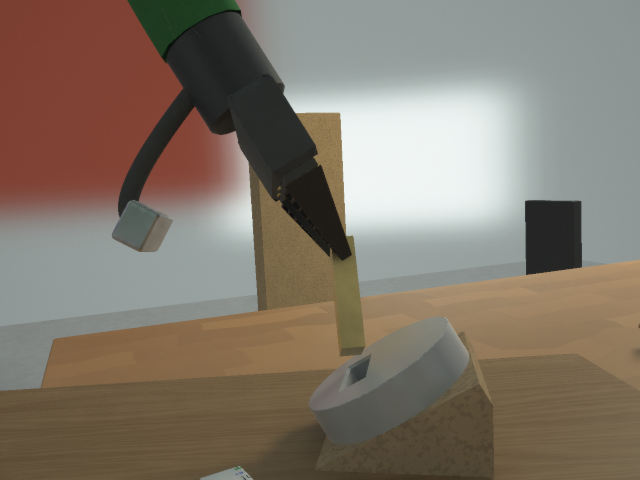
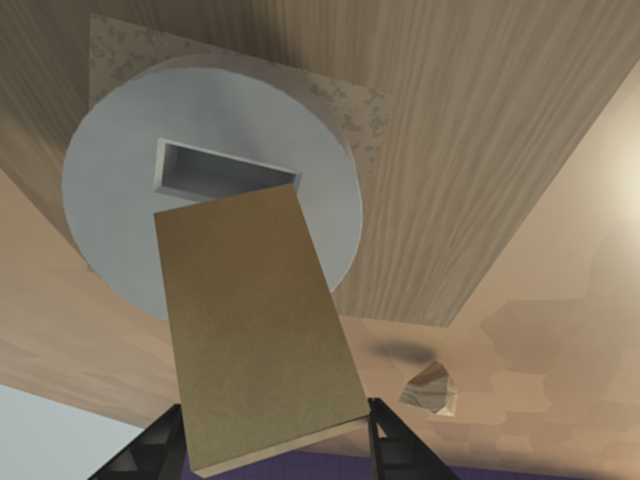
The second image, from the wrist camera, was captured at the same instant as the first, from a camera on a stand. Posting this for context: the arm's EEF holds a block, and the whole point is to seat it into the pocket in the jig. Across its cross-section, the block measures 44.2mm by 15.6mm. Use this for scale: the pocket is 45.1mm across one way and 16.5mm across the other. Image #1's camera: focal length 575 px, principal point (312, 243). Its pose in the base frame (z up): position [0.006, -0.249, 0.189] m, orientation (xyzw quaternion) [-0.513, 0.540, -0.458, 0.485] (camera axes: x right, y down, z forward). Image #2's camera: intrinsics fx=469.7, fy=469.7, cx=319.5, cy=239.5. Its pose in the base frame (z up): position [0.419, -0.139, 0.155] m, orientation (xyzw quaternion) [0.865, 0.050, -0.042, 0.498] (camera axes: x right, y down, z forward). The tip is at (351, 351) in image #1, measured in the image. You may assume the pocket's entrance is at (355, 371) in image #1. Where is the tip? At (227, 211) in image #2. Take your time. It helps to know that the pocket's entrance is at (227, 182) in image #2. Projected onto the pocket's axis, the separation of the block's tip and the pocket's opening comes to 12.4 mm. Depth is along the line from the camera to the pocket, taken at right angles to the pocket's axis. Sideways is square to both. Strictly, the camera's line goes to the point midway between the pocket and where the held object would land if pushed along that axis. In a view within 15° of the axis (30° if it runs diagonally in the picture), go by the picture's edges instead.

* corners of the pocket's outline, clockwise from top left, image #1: (349, 366), (369, 355), (363, 377), (341, 389)
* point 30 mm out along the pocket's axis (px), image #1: (332, 334)
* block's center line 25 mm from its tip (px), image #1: (348, 315)
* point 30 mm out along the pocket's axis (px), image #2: (210, 224)
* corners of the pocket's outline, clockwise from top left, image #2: (163, 144), (295, 176), (285, 217), (159, 188)
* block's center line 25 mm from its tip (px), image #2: (243, 275)
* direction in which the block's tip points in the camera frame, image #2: [-0.29, -0.82, 0.50]
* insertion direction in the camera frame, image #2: [0.00, -0.51, 0.86]
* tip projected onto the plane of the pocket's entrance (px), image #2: (233, 194)
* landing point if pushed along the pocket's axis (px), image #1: (361, 367)

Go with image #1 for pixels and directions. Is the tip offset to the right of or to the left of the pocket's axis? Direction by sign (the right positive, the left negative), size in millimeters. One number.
4.8

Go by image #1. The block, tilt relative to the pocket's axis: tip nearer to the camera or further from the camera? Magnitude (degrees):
19 degrees nearer

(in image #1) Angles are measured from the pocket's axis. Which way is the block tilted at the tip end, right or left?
Left

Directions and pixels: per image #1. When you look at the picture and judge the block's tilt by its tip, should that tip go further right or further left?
The tip should go further right.

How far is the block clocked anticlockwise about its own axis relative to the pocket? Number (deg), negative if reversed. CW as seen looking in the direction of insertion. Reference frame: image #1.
17

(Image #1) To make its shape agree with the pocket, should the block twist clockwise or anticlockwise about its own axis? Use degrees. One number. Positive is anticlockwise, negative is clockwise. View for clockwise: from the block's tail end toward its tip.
-17

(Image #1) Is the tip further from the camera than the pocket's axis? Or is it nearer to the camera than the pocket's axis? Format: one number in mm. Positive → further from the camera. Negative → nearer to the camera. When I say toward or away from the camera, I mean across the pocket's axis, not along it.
1.7

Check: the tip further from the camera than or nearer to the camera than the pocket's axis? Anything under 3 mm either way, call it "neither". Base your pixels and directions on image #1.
neither

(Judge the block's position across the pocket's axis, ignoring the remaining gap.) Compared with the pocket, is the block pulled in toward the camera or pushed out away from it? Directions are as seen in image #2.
Pushed out

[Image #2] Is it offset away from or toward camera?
Away
